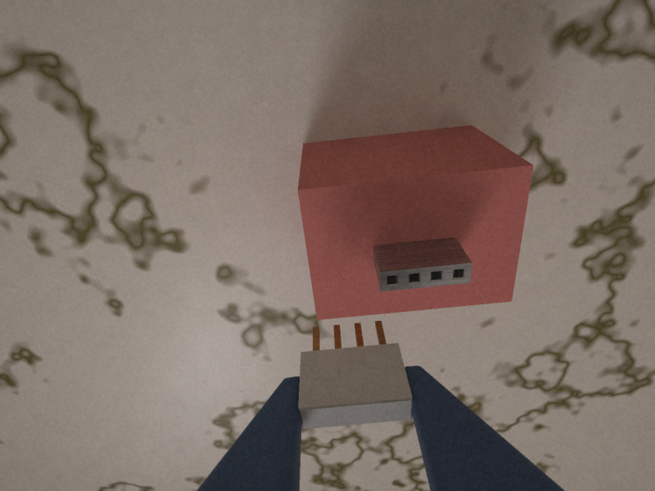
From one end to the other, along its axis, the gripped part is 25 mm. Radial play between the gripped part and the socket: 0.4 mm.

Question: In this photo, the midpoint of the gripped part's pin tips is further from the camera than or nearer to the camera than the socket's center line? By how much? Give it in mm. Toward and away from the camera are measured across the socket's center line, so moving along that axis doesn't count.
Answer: Further, 8.9 mm

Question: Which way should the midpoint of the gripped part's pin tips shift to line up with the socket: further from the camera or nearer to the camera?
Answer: Nearer

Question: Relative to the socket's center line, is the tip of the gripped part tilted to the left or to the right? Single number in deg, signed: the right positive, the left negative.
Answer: 0

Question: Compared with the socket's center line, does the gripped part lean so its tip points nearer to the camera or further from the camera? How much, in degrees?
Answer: 0°
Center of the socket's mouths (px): (425, 277)
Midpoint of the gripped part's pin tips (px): (347, 326)
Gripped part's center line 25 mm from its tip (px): (356, 414)
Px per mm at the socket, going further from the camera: 3.6
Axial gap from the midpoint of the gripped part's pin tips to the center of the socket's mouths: 0.2 mm
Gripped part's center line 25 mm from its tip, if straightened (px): (356, 414)
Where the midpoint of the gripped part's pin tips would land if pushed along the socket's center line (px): (347, 325)
